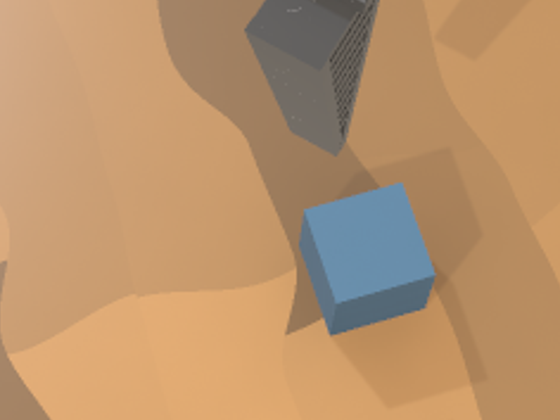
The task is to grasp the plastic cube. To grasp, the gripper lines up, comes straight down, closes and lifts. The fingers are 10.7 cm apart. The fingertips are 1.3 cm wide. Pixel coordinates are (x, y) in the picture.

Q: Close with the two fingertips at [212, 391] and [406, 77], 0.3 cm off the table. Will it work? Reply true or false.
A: false
